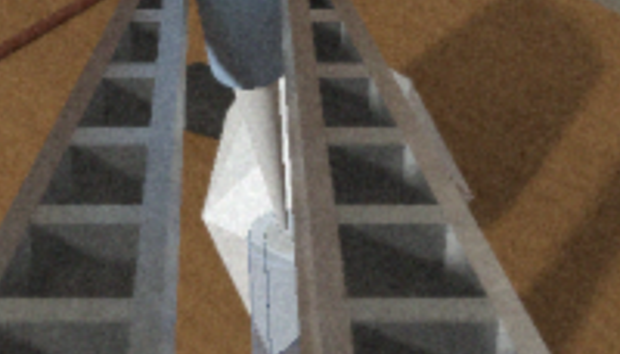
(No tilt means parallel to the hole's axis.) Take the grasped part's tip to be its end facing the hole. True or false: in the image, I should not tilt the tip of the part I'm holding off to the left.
False
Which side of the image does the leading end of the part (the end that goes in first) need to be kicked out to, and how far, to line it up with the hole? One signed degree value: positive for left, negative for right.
5.3°
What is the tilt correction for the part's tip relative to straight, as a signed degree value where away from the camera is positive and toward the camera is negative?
-12.4°
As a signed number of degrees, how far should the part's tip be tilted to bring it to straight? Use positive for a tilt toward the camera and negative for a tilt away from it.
+12.4°
